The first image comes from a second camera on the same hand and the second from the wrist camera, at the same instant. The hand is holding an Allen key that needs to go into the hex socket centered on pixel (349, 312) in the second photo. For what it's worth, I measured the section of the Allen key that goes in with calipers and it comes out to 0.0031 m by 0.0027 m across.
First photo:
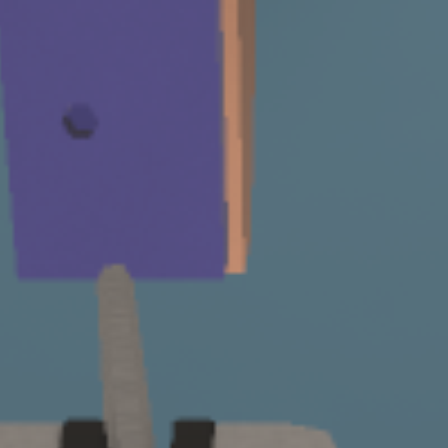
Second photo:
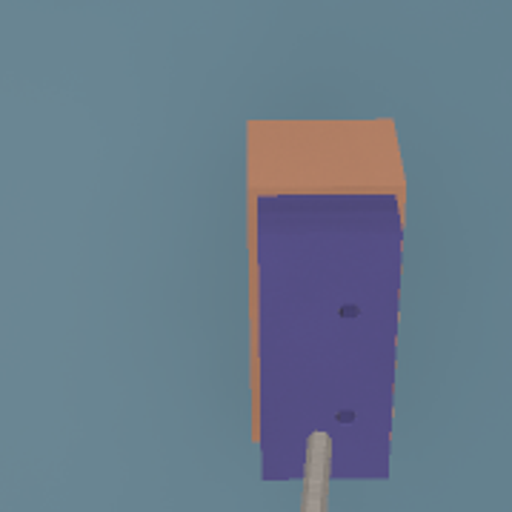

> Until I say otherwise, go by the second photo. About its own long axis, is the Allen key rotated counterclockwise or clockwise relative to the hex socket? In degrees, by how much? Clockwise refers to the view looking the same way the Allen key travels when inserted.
Unclear from this view: probably between 27° clockwise and 6° counterclockwise. A closer look or another angle would help.
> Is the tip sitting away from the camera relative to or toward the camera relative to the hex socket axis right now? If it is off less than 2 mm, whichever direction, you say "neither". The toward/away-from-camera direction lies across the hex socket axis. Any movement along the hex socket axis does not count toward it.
toward
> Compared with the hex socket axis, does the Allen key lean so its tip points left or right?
right
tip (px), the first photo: (114, 279)
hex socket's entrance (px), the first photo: (79, 121)
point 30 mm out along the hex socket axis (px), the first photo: (25, 184)
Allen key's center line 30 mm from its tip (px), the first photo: (125, 393)
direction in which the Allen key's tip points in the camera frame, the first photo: [-0.15, -0.39, 0.91]
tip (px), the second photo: (320, 437)
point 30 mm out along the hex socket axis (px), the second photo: (371, 509)
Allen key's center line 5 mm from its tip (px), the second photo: (316, 476)
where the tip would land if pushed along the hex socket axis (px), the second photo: (308, 269)
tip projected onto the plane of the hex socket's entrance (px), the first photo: (147, 210)
